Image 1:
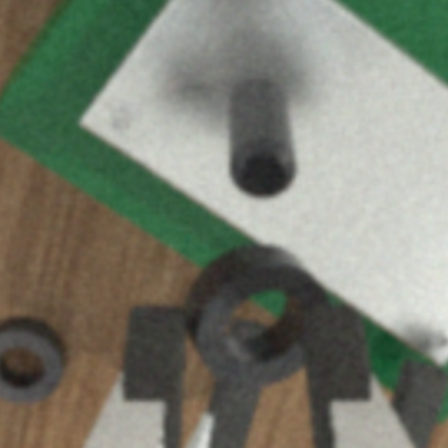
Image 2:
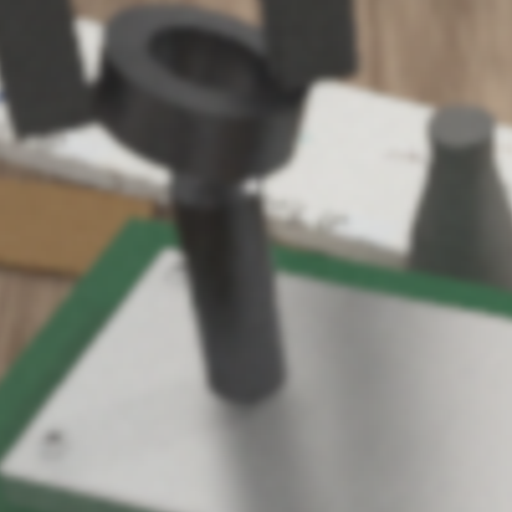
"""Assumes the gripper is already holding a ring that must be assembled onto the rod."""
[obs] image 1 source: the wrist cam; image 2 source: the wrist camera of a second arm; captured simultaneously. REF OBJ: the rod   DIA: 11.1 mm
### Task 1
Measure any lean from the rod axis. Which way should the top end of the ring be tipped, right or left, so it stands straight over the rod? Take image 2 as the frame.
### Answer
It should be tipped left.
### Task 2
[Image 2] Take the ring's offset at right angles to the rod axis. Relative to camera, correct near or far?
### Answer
Far
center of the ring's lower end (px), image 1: [247, 304]
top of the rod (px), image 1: [263, 173]
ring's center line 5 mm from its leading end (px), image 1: [259, 319]
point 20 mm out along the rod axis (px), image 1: [267, 225]
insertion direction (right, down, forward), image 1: [0.00, -0.51, 0.86]
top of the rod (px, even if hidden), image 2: [211, 164]
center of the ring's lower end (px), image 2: [195, 126]
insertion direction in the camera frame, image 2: [0.03, 0.65, 0.76]
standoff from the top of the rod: 15.4 mm
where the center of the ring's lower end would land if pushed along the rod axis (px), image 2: [216, 247]
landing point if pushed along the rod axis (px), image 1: [246, 259]
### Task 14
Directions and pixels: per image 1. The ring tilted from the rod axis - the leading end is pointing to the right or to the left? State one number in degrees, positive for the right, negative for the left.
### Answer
-19
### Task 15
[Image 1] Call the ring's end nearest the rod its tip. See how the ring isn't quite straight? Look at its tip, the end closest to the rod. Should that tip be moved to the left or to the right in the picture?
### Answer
Right
